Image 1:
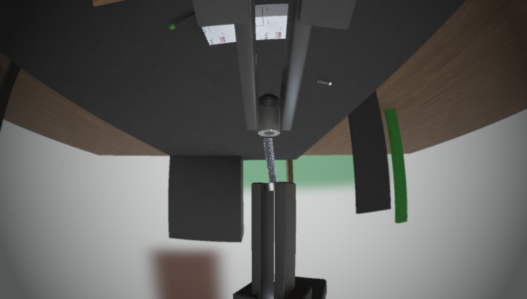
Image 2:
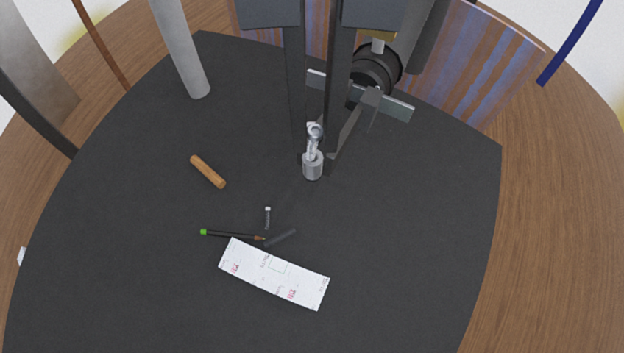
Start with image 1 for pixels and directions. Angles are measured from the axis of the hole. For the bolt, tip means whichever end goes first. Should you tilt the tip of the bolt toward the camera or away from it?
away

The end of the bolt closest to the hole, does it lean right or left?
It leans left.

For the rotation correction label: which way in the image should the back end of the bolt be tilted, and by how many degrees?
Left, 6°

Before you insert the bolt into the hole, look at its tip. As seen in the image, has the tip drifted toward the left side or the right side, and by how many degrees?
The left side, 6 degrees

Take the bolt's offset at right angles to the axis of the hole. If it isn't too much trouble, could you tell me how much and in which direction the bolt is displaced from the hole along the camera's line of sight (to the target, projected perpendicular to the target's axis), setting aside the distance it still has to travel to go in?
2.4 mm away from the camera

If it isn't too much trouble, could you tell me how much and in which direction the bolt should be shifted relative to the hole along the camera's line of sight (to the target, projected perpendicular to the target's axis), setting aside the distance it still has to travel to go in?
2.4 mm toward the camera

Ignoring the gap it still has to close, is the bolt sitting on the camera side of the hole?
No
